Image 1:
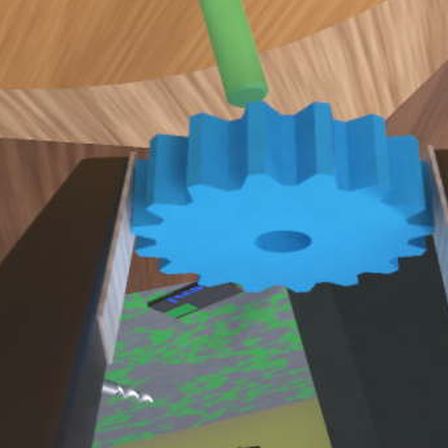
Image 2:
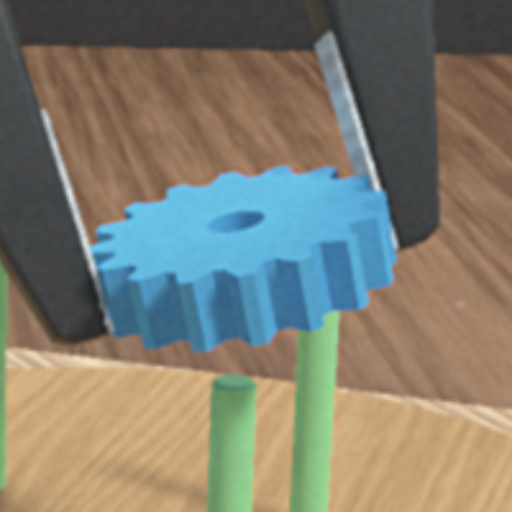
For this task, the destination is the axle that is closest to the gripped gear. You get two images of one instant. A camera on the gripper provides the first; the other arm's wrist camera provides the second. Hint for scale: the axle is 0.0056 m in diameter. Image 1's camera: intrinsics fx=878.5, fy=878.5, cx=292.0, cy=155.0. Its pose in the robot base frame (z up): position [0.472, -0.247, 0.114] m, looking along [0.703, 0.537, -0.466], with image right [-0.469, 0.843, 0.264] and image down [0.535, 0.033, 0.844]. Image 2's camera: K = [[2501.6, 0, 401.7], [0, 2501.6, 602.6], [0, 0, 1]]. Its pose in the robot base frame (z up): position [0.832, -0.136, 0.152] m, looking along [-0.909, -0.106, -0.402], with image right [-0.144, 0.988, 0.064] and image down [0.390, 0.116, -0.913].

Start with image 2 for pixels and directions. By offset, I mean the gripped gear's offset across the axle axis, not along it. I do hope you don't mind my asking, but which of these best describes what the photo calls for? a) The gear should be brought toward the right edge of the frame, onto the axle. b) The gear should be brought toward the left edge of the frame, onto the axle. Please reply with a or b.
b
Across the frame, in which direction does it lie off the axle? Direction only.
right
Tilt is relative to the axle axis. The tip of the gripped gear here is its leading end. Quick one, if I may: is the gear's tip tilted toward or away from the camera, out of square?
Away
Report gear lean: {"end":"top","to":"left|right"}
{"end":"top","to":"left"}
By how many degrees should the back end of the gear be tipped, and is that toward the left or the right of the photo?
13°, toward the right.
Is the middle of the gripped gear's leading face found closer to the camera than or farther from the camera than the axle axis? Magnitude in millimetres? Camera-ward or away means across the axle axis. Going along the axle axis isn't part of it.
0.5 mm closer
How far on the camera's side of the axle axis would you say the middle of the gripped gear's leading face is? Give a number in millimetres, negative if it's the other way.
+0.5
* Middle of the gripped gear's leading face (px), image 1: (281,177)
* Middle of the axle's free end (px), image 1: (248,97)
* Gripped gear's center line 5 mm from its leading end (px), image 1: (282,214)
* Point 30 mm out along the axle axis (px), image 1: (313,316)
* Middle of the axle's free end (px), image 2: (234,380)
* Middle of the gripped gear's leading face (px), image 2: (249,288)
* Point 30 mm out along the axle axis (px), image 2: (243,134)
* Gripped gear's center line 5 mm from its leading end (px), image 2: (241,249)
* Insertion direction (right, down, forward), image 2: [-0.06, 0.91, 0.40]
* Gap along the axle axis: 11.7 mm
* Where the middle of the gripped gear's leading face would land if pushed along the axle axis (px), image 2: (246,382)
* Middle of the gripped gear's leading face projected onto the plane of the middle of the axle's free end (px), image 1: (258,99)
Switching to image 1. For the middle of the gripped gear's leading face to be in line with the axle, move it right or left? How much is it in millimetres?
1.1 mm left
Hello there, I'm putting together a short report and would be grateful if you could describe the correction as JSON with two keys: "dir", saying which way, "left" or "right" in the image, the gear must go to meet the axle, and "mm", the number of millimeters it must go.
{"dir": "left", "mm": 1.1}
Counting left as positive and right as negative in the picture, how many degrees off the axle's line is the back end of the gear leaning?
14°
